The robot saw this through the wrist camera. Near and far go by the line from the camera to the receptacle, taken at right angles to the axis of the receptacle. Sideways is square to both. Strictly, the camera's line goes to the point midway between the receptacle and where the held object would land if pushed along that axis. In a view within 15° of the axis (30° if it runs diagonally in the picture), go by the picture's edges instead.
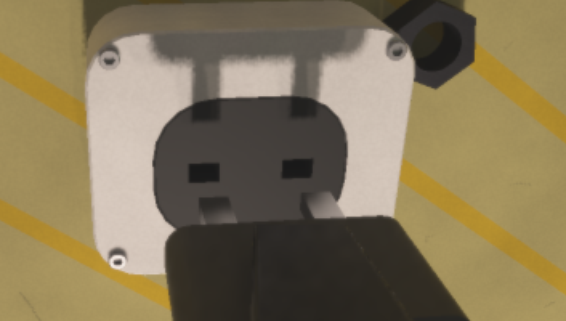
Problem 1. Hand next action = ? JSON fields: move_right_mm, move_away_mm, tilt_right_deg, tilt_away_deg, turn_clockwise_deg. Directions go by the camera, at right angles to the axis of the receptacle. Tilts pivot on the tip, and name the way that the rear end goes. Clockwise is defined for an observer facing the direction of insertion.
{"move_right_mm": 0.0, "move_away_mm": 0.0, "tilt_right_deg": 0, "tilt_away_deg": 0, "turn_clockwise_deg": 0}
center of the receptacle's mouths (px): (250, 170)
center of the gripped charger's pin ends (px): (263, 201)
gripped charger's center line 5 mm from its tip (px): (268, 213)
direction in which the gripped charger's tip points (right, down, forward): [-0.10, -0.43, 0.90]
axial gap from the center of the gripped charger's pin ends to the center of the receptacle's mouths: 14.7 mm
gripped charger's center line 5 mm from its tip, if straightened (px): (268, 213)
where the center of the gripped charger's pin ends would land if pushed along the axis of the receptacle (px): (250, 170)
